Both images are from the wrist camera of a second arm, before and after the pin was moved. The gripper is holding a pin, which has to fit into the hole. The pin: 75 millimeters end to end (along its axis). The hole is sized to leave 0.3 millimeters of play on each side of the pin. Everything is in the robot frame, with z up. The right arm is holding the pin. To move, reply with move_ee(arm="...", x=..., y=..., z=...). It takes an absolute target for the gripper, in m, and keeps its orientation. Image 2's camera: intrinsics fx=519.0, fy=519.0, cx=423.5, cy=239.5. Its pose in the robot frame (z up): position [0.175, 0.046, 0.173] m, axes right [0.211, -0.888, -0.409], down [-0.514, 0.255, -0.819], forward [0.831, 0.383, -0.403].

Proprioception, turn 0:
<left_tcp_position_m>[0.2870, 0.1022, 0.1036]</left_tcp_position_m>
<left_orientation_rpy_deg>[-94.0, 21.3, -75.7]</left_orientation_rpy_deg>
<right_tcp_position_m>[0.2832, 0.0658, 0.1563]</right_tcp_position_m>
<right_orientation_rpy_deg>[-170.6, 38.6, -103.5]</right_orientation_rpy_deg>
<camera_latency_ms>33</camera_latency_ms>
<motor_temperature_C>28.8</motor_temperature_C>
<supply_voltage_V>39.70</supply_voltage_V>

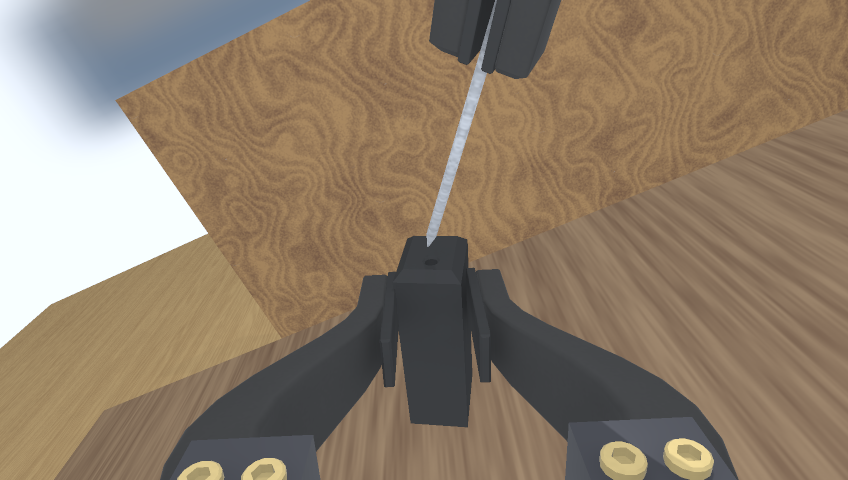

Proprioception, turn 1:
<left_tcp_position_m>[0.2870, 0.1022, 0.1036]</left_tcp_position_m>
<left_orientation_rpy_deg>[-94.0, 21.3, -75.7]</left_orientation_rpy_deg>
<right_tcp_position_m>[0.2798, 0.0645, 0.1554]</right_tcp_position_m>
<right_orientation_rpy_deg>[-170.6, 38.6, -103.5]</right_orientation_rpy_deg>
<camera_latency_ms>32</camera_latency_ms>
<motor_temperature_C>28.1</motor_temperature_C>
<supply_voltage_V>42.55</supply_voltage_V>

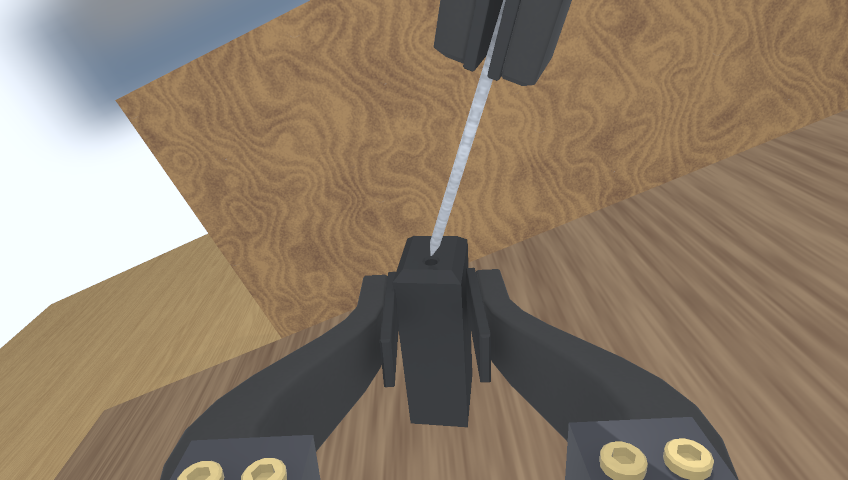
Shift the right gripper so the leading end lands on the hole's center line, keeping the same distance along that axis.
move_ee(arm="right", x=0.2797, y=0.0646, z=0.1555)
